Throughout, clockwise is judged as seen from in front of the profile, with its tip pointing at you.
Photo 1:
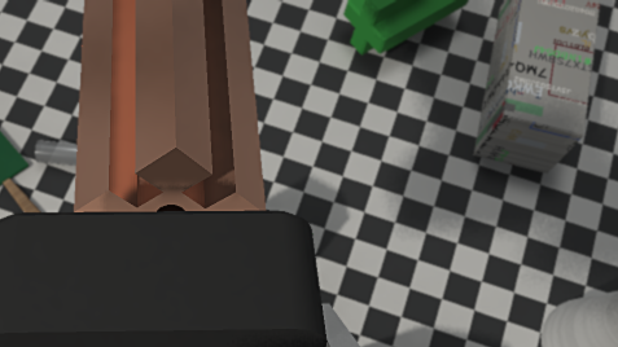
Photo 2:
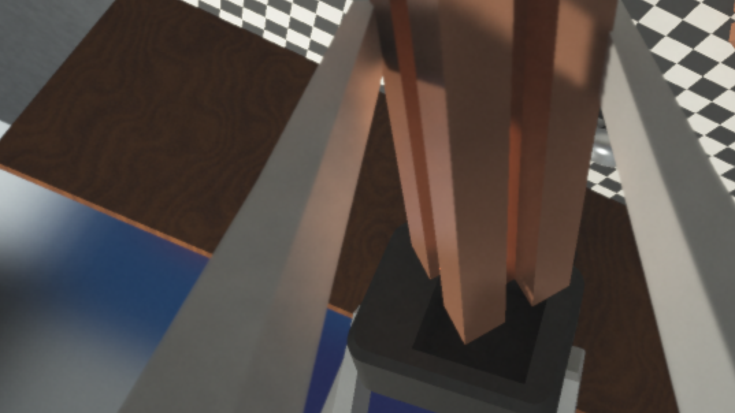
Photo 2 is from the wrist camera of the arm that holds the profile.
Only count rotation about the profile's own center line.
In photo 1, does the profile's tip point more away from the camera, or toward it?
toward

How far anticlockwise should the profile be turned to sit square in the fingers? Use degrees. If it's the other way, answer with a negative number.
29

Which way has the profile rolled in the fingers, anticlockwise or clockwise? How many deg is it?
clockwise, 29°
